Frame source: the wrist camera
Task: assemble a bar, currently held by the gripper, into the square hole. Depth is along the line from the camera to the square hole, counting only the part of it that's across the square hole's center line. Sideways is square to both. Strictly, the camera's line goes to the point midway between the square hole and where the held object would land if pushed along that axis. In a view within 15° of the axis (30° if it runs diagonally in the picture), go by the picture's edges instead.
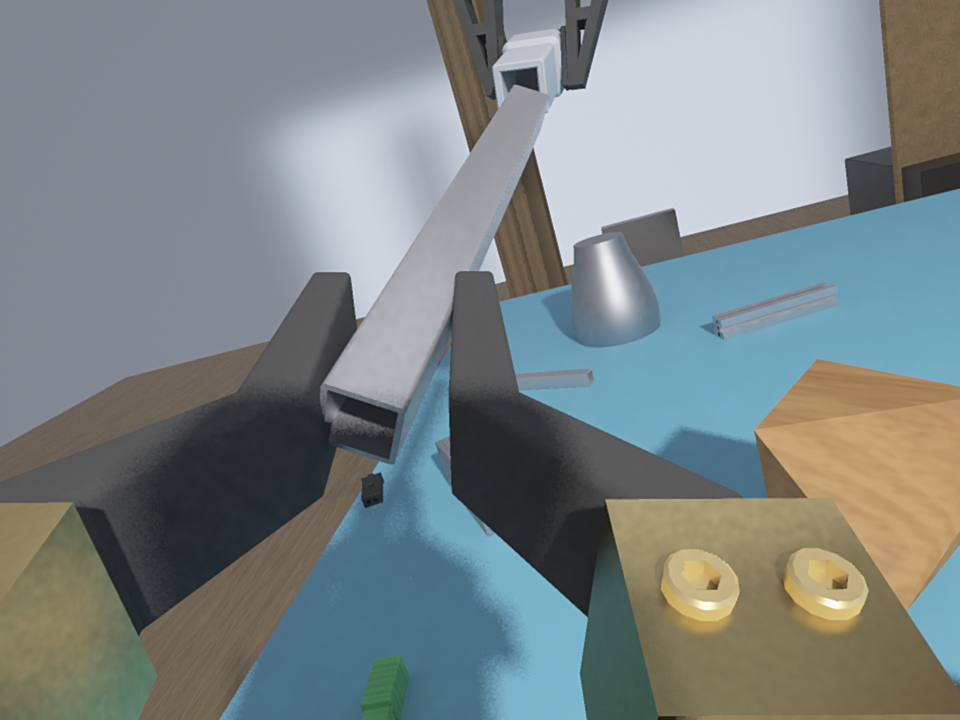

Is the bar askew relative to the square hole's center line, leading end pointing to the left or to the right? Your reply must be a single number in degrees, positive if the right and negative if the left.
-0.6
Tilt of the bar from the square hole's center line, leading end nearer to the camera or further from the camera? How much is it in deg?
Nearer, 0.6 deg
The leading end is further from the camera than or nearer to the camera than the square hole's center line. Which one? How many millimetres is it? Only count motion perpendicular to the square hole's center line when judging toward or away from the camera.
Nearer, 2 mm
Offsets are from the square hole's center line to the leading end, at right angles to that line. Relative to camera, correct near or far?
Far
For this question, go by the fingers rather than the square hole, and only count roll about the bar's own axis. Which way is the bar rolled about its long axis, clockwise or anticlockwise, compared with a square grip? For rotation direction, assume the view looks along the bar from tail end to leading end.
Clockwise
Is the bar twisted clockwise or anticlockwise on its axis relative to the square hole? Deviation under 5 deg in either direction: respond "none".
Clockwise
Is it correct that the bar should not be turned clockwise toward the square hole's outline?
Yes
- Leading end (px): (526, 109)
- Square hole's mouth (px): (520, 89)
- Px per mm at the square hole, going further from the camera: 3.6
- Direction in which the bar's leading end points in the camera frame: [0.22, -0.61, 0.76]
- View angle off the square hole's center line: 17.2 deg
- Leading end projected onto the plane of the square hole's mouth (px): (537, 90)
